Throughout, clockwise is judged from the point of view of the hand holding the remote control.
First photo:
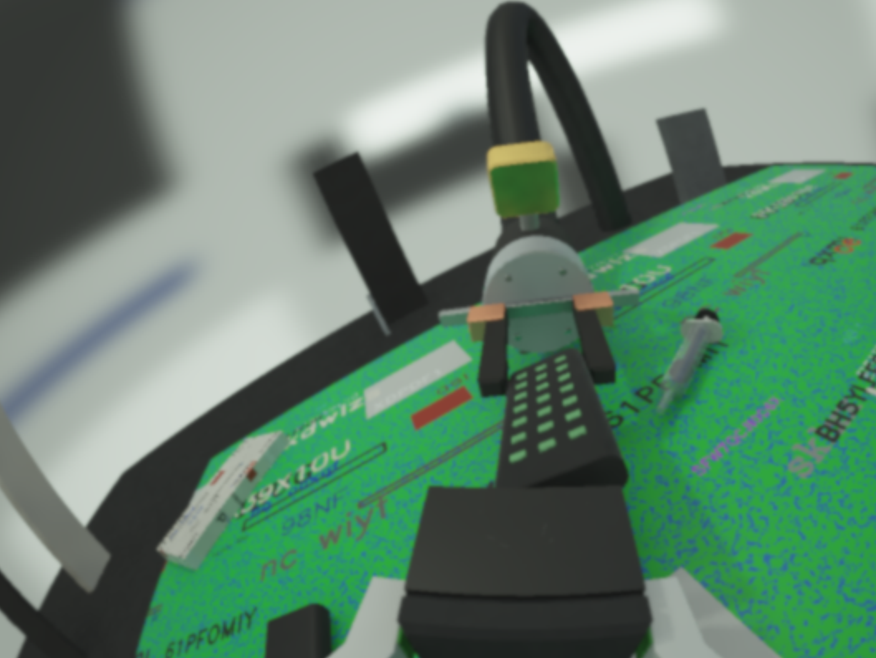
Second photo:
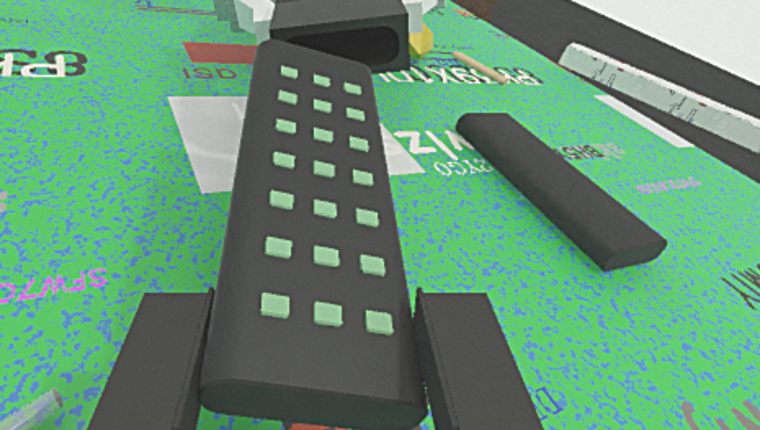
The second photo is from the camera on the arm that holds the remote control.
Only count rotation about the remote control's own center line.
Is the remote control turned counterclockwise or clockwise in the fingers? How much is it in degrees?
clockwise, 18 degrees
